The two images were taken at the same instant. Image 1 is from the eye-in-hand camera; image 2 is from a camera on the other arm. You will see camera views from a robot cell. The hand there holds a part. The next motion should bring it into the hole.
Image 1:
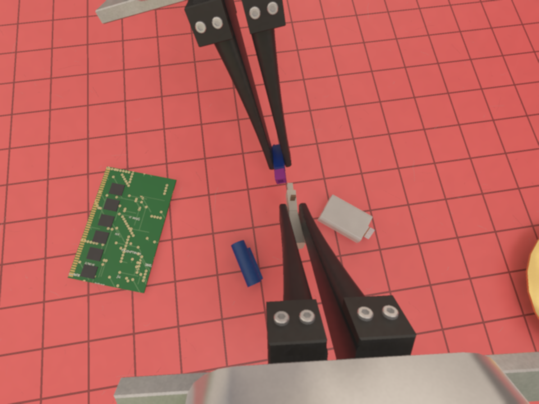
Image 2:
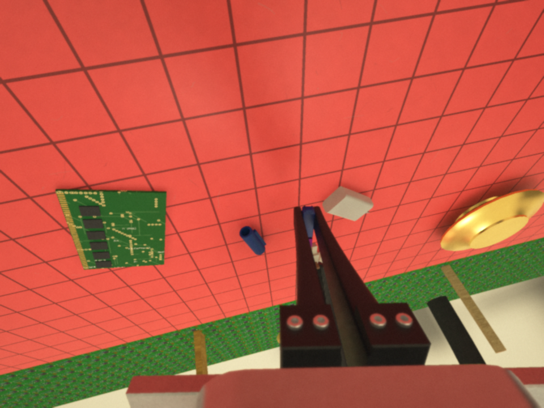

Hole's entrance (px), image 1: (280, 181)
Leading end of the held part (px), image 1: (289, 184)
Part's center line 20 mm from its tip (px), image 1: (292, 209)
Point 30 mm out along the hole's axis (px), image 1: (284, 219)
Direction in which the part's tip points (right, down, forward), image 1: [-0.05, -0.88, 0.48]
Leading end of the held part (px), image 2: (313, 244)
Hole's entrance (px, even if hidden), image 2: (305, 243)
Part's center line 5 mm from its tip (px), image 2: (313, 250)
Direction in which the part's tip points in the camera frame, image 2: [-0.01, -0.80, -0.60]
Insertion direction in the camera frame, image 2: [-0.02, -0.79, -0.62]
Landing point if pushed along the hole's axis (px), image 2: (314, 242)
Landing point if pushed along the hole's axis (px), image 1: (289, 180)

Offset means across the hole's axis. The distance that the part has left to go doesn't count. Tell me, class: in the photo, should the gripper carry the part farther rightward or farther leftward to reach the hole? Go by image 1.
It should carry it farther leftward.

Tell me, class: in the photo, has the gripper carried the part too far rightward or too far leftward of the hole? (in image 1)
It has carried it too far rightward.

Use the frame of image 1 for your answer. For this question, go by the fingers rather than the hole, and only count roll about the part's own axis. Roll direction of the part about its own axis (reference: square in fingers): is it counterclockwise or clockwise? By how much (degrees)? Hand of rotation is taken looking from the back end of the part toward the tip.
Unclear from this view: probably between 45.0° clockwise and 14.0° counterclockwise. A closer look or another angle would help.

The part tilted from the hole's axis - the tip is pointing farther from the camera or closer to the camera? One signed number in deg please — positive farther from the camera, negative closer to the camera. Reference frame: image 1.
+1.6

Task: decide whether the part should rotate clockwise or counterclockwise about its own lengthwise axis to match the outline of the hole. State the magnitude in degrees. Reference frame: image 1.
Hard to tell from this view: somewhere between 15.0° clockwise and 44.0° counterclockwise. A closer look or another angle would help.

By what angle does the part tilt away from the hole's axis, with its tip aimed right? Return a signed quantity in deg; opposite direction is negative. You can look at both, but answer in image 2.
0.0

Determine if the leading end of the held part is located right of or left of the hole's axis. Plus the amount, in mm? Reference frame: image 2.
5.6 mm right

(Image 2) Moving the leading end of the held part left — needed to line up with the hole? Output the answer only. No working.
Yes
